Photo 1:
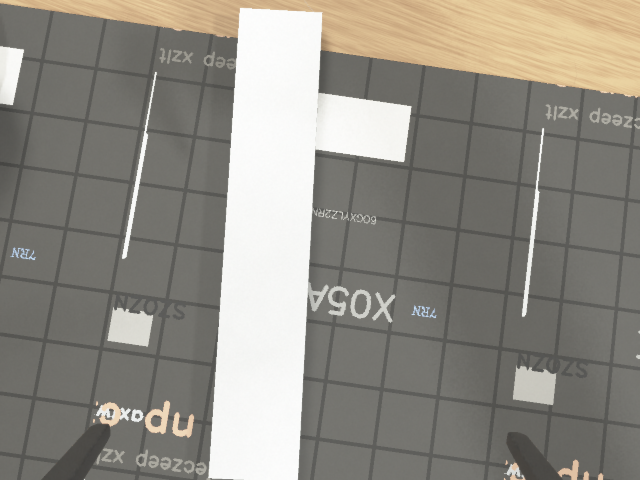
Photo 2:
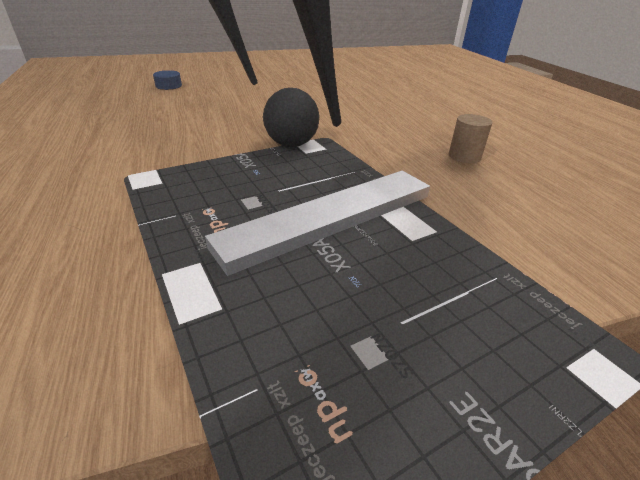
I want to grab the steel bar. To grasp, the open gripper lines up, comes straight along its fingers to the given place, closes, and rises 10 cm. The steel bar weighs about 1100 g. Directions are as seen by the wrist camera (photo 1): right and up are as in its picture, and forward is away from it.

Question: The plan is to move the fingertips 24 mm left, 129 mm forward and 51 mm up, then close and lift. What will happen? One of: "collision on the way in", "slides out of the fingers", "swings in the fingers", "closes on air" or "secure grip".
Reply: secure grip

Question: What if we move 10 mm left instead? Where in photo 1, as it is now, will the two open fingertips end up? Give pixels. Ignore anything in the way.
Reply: (67, 429) and (464, 438)

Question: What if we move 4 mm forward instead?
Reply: (117, 423) and (500, 431)
